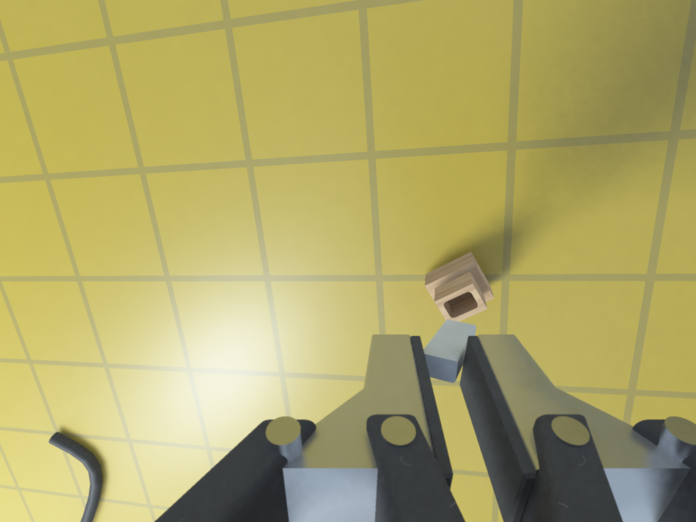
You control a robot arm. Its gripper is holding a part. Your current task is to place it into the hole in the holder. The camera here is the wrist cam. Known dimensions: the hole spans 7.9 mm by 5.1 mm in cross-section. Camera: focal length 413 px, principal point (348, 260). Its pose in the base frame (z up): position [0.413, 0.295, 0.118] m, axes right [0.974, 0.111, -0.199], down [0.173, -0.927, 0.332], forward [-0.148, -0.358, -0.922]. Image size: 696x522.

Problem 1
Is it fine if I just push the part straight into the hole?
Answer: No. Tilt the part's back end 11 degrees right and 13 degrees away from the camera, pivoting on its tip. Turn it 34 degrees counterclockwise, as seen from its back end. Move the part 0.9 mm right and 0.6 mm toward the camera. Then slide it straight in.
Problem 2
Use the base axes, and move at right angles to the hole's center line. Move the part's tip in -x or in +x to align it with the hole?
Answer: +x
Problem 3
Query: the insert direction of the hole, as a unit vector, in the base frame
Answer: [0.00, 0.00, -1.00]
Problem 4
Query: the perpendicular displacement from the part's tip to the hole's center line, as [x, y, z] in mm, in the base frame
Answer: [0.7, 0.9, 0.0]
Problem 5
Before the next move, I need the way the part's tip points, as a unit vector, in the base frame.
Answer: [0.25, -0.15, -0.96]
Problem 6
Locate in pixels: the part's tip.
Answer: (459, 330)
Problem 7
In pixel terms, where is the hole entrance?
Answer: (460, 305)
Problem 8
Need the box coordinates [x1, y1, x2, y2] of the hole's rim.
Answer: [442, 290, 479, 319]
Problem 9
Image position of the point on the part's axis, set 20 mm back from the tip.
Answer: (441, 360)
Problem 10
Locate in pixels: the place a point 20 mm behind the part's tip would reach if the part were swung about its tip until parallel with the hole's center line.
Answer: (465, 382)
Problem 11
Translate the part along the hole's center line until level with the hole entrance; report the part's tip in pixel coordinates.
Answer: (457, 307)
